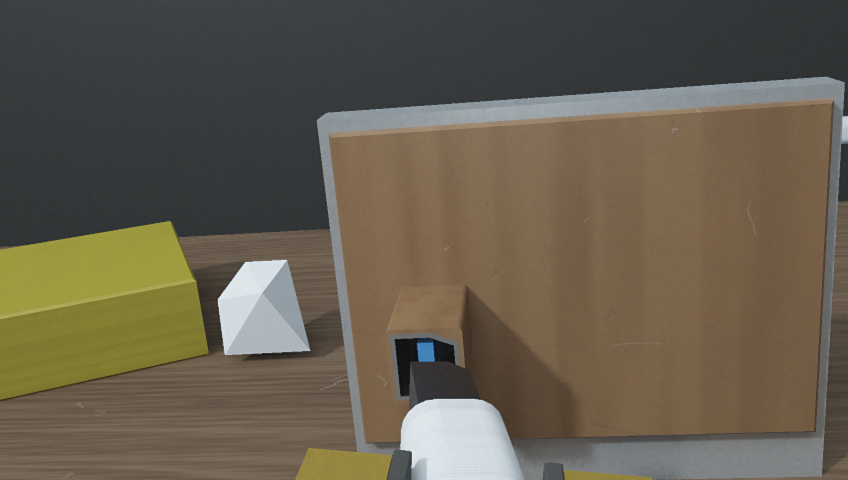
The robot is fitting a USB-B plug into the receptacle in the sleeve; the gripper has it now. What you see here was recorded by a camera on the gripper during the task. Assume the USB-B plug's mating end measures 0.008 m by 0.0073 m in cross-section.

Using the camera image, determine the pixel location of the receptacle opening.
(426, 366)
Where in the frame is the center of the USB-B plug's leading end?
(439, 390)
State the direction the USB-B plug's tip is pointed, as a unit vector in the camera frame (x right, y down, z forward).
[-0.09, -0.28, 0.96]
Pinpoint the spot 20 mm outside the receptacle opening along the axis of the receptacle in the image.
(410, 443)
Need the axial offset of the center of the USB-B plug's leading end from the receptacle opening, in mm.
12.9
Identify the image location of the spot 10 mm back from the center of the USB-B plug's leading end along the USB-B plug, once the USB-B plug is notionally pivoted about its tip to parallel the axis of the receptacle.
(432, 433)
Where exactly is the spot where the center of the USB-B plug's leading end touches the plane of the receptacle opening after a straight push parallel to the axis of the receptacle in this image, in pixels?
(446, 346)
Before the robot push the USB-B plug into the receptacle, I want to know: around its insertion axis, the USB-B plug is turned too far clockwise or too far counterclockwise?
Too far clockwise
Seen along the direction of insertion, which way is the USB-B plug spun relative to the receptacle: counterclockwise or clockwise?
It's spun clockwise.
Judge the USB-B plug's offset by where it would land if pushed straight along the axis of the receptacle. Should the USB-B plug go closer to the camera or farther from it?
Farther
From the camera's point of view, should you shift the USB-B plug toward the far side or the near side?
The far side
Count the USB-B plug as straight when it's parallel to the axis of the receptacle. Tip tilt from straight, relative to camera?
3° away from the camera.
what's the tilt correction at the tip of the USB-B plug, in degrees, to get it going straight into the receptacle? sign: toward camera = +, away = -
+3°
